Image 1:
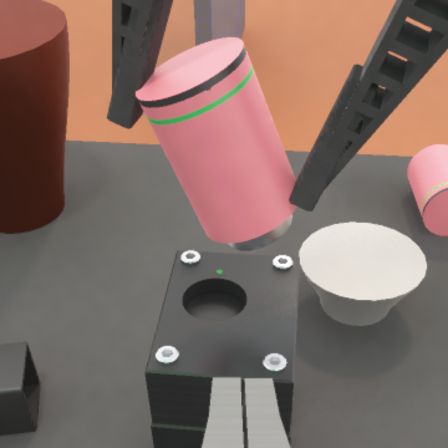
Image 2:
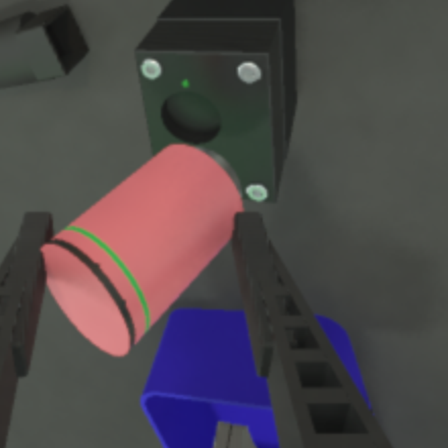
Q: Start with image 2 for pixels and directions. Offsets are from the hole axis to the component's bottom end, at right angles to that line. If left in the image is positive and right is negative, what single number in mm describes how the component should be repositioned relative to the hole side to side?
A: +12.2 mm
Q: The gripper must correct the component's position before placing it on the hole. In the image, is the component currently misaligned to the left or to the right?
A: To the right
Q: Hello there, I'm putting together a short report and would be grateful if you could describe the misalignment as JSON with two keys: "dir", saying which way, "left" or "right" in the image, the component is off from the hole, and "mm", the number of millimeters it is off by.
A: {"dir": "right", "mm": 12.2}
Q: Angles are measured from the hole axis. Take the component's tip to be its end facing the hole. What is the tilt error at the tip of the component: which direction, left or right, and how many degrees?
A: Right, 20°
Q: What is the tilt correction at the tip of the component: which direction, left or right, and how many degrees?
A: Left, 20°
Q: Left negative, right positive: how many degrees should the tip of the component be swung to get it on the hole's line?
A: -20°
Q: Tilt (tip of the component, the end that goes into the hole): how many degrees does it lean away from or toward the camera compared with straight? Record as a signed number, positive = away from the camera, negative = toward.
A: -8°
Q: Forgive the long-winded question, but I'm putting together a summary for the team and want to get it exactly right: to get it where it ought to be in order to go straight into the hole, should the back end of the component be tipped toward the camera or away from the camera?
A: Toward
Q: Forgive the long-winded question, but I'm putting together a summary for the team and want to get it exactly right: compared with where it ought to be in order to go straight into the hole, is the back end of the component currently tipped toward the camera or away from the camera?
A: Away
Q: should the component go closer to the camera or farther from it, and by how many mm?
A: farther from the camera, 5.3 mm
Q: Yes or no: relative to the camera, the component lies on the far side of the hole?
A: No
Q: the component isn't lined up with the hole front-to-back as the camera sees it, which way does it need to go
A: back, away from the camera
